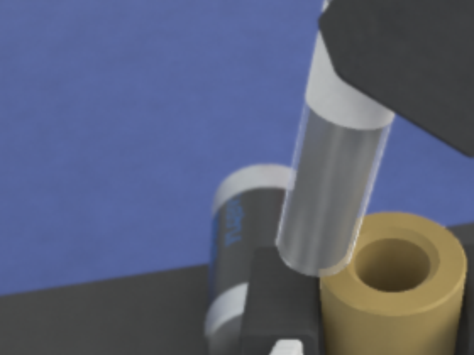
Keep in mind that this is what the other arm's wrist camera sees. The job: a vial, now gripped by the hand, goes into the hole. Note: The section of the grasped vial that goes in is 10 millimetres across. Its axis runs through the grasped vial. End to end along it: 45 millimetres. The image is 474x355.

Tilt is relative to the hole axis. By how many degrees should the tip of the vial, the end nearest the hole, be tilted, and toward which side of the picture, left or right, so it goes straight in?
13.8° to the right

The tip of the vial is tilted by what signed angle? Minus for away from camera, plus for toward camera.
+4.0°

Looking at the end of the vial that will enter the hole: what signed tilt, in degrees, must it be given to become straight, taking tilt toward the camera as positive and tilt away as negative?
-4.0°

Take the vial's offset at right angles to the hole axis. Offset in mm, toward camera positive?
2.4 mm

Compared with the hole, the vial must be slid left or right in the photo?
Right

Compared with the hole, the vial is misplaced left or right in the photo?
Left
